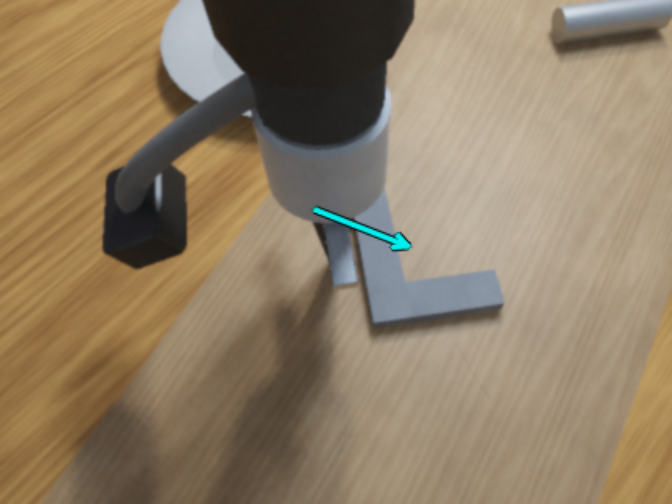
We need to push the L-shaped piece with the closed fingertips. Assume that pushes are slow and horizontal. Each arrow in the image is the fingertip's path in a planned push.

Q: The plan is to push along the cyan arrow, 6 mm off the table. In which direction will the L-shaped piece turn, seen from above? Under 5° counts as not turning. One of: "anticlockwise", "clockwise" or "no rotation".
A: clockwise
